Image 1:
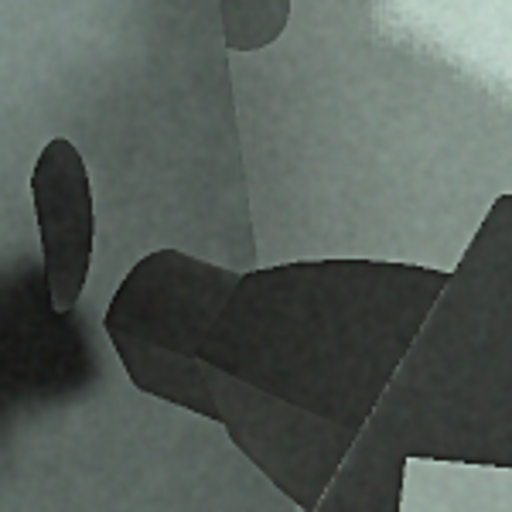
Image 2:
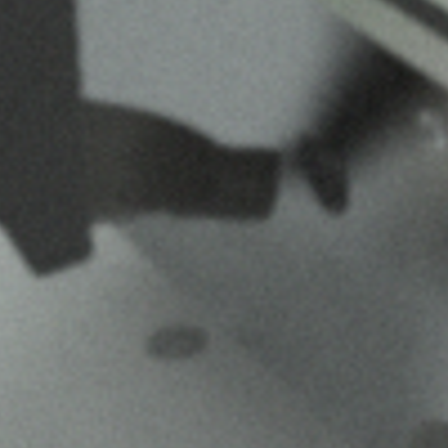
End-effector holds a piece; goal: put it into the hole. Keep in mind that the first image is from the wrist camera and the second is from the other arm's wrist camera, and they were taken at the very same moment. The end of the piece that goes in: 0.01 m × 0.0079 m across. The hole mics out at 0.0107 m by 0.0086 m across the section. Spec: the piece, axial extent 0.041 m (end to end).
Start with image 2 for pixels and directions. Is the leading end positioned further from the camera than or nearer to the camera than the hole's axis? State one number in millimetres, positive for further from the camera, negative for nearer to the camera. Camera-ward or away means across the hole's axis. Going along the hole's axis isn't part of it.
9.8
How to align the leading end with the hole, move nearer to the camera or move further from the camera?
Nearer
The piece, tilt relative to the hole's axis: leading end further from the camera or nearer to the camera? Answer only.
Nearer
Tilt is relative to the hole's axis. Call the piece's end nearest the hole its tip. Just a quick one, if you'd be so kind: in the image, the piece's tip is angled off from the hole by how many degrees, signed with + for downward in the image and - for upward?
+21°
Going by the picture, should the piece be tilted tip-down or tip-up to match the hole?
tip-up
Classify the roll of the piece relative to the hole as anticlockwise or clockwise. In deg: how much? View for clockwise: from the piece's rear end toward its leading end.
Anticlockwise, 31 deg
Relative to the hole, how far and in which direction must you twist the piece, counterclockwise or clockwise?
Twist it 31° clockwise.
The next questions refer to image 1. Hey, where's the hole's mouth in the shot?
(61, 224)
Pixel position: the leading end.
(140, 319)
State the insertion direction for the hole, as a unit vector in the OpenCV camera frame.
[-0.99, 0.04, 0.15]
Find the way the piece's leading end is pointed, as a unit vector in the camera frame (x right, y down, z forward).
[-0.90, -0.28, 0.32]
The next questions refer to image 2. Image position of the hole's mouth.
(323, 169)
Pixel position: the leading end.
(266, 177)
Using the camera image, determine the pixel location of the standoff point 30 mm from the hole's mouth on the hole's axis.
(67, 258)
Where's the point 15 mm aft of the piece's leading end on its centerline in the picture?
(133, 170)
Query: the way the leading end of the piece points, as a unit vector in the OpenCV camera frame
[0.91, 0.04, 0.42]
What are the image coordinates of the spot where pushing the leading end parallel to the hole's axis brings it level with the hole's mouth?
(284, 171)
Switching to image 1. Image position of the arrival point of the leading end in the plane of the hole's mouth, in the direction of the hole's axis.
(106, 320)
